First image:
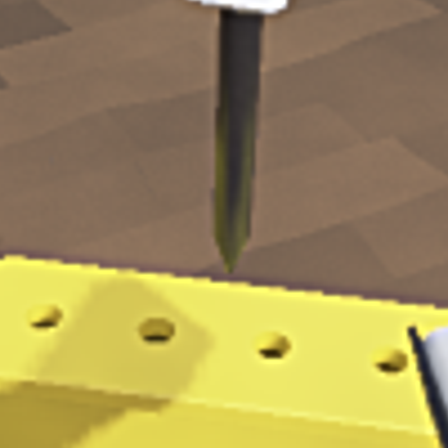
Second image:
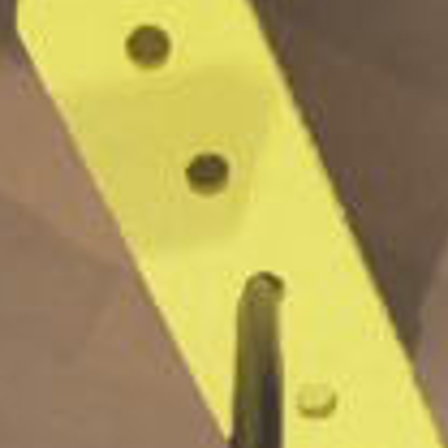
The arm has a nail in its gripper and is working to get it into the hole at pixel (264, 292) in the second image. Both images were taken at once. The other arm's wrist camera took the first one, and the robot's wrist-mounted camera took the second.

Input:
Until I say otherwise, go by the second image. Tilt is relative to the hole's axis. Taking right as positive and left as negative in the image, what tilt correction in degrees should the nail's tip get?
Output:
-6°
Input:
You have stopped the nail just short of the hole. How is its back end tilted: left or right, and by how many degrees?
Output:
Left, 6°
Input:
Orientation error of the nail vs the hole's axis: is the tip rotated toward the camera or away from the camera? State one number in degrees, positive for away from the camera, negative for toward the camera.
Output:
-1
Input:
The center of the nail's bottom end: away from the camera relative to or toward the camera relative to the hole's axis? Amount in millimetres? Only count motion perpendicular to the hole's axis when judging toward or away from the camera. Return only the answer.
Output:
Toward, 6.4 mm
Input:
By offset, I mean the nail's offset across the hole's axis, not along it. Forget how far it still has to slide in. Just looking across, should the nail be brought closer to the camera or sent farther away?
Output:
farther away
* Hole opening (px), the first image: (271, 344)
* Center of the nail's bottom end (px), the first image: (229, 271)
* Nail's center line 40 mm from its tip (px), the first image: (241, 11)
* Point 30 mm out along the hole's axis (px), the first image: (289, 163)
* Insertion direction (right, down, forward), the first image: [-0.02, 0.78, 0.63]
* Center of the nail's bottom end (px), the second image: (259, 279)
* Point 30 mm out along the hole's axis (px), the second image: (291, 415)
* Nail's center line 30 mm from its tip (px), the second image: (257, 423)
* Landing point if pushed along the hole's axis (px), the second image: (251, 242)
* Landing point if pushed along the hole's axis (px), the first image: (226, 333)
